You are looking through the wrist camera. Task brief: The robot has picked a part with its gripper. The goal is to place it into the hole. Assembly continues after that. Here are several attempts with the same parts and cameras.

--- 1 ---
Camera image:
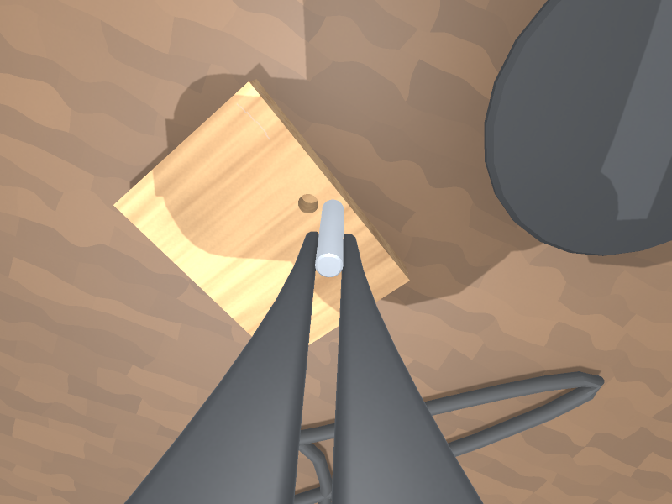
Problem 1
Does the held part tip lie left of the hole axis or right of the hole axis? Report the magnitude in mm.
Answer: 7.7 mm right
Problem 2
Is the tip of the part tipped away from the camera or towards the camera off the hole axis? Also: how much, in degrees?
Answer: 4° towards
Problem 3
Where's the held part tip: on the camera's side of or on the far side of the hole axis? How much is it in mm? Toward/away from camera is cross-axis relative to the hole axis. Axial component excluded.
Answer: 3.8 mm to the camera's side
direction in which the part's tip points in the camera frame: [0.02, -0.48, 0.88]

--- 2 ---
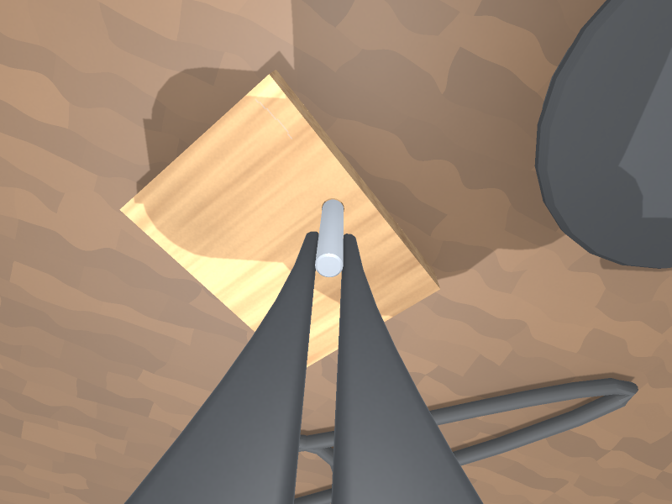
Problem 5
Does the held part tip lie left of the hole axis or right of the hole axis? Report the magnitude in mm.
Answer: 0.0 mm
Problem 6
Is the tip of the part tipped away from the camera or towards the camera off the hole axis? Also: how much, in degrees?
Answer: 0°
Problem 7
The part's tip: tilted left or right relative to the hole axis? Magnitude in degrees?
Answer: 0°
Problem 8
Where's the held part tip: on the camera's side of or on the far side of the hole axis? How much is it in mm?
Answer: 0.0 mm
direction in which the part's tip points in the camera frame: [0.02, -0.48, 0.88]

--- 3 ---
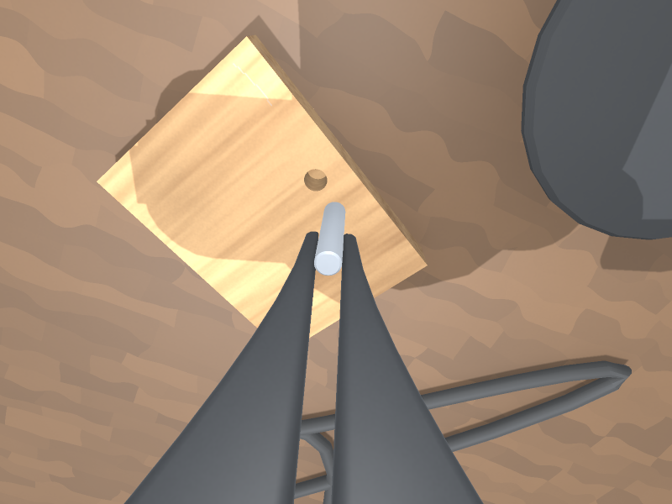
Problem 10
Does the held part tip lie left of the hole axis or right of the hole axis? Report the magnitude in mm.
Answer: 6.5 mm right
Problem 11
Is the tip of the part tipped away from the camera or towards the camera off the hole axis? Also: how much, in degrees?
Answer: 2° away
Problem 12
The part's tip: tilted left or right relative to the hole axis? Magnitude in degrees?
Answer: 2° right
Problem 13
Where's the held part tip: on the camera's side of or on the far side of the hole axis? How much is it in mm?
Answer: 8.4 mm to the far side
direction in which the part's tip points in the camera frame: [0.04, -0.45, 0.89]

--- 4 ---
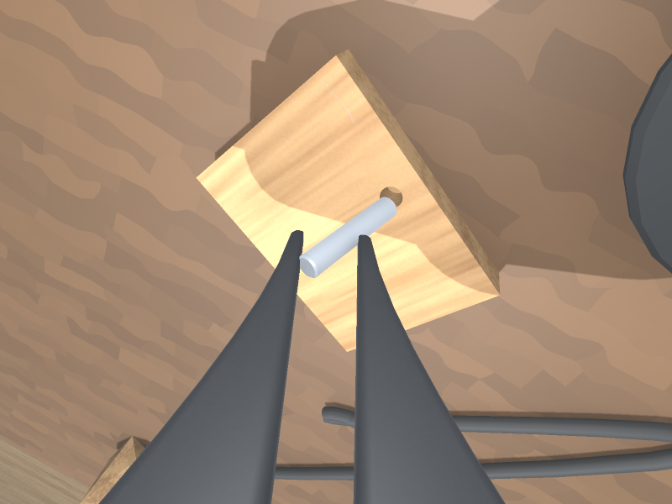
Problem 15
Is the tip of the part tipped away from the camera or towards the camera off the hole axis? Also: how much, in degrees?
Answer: 14° towards
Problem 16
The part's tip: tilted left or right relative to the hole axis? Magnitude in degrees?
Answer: 21° right
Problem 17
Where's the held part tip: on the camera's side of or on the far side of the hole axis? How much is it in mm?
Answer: 1.2 mm to the far side
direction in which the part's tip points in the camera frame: [0.65, -0.50, 0.57]

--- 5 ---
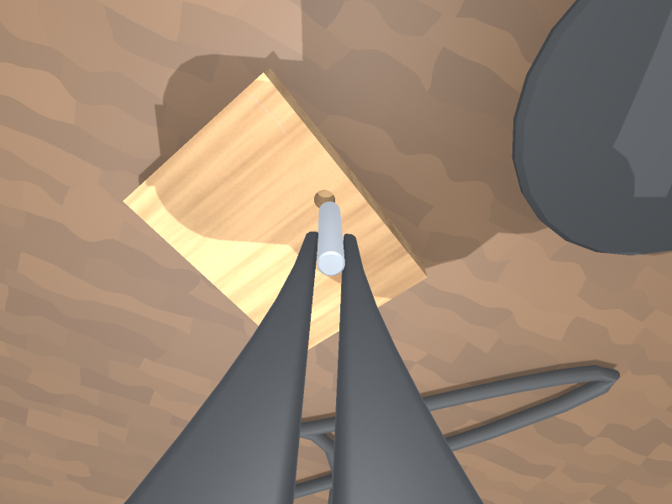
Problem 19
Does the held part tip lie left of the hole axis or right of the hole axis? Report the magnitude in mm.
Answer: 1.8 mm right
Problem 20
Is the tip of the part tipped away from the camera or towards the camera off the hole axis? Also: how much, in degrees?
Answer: 2° away
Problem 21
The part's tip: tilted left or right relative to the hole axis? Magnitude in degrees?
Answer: 2° left
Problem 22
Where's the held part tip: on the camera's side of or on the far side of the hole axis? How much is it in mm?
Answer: 0.1 mm to the far side
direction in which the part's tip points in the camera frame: [-0.02, -0.45, 0.89]

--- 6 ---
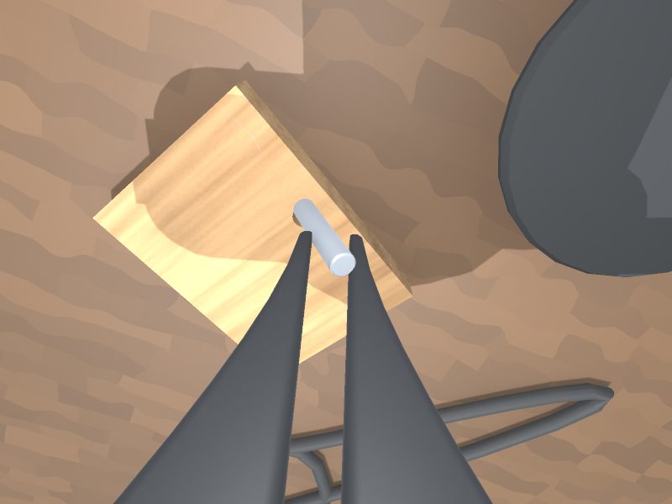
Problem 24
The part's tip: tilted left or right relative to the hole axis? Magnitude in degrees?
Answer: 21° left
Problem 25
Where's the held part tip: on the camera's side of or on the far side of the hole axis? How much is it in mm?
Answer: 3.3 mm to the camera's side
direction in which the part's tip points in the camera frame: [-0.34, -0.48, 0.81]

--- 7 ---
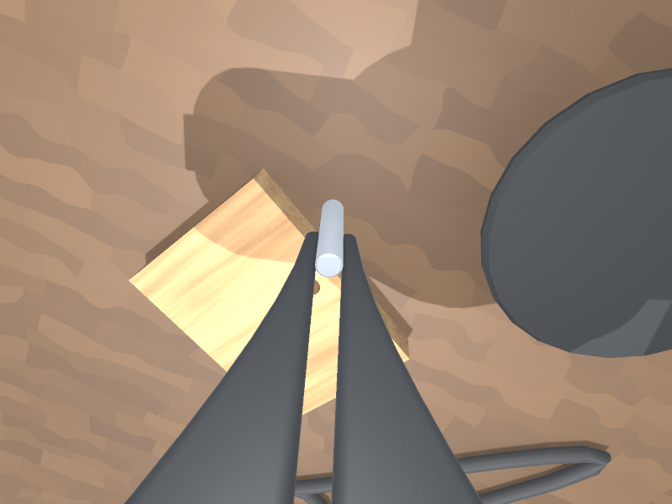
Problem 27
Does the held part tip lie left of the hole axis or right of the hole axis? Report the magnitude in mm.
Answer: 0.0 mm
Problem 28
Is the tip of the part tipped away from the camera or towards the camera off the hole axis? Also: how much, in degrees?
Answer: 2° towards
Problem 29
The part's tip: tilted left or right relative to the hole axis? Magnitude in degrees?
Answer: 5° left
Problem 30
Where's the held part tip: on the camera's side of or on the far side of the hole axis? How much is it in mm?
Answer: 29.8 mm to the camera's side
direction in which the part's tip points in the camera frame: [0.02, -0.48, 0.88]

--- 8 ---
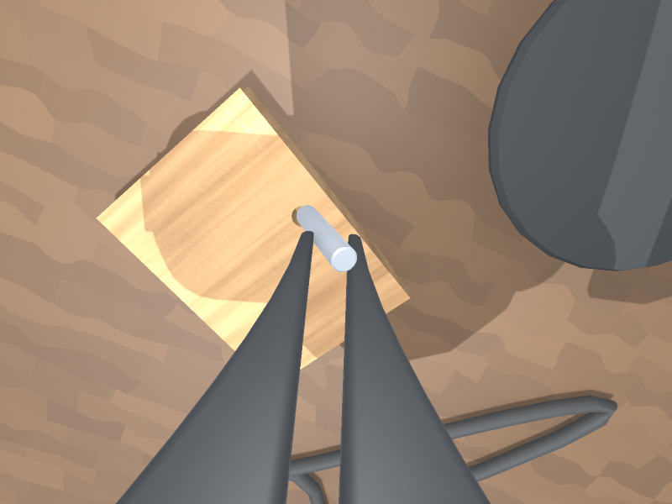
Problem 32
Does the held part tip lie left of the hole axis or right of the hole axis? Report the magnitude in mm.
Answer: 1.0 mm right
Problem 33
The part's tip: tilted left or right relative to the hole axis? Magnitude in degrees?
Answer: 19° left
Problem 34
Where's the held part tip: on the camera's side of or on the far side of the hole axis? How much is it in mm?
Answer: 2.4 mm to the camera's side
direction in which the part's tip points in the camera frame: [-0.32, -0.39, 0.86]
